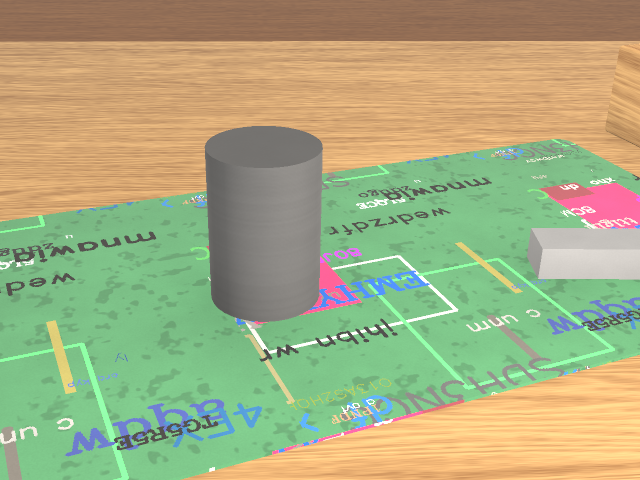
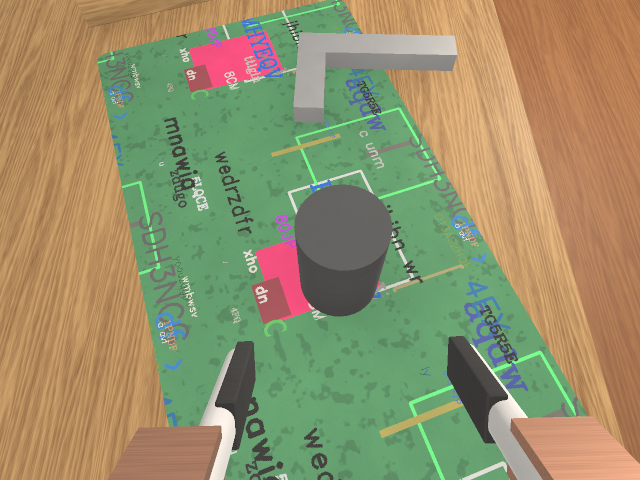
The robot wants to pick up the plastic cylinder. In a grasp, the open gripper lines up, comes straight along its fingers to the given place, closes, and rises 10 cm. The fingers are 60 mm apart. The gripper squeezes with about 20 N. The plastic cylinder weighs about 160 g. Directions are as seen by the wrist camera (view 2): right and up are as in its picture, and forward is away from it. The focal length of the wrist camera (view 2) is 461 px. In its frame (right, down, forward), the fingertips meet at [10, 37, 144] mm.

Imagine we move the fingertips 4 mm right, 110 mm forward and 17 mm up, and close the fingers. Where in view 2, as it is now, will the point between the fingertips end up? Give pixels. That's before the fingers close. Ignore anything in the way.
[344, 275]

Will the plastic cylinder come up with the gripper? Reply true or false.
false

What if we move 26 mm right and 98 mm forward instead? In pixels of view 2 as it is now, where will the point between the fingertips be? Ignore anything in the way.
[388, 310]

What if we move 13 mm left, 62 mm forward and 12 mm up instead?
[313, 296]

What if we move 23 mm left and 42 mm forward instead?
[286, 331]

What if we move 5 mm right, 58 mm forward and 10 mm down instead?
[353, 348]

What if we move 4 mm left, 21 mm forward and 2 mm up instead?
[335, 338]

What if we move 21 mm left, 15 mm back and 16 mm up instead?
[278, 313]

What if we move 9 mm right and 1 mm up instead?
[380, 354]

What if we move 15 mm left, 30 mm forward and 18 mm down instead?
[305, 384]
